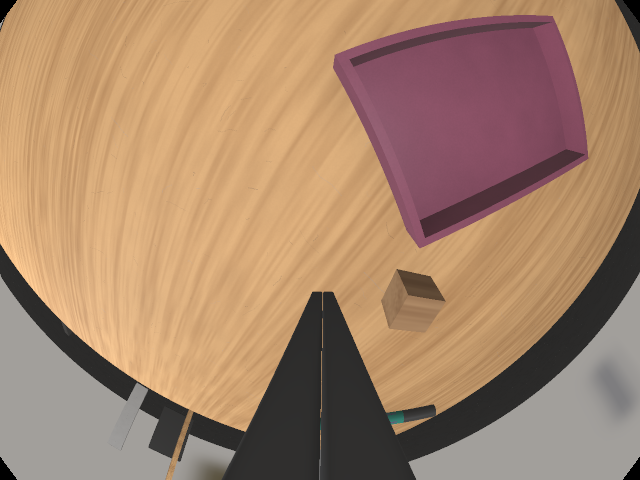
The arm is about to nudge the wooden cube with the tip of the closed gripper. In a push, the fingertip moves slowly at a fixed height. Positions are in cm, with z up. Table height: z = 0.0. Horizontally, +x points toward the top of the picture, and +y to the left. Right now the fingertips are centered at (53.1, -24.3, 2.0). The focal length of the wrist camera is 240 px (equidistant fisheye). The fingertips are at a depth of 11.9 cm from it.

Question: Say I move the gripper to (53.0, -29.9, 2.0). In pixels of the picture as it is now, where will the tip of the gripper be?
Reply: (425, 299)

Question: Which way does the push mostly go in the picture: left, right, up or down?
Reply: right

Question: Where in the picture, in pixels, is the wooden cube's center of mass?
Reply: (411, 301)

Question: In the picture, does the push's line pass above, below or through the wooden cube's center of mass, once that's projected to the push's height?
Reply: Above it

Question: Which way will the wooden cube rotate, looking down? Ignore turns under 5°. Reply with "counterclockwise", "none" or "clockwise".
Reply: clockwise
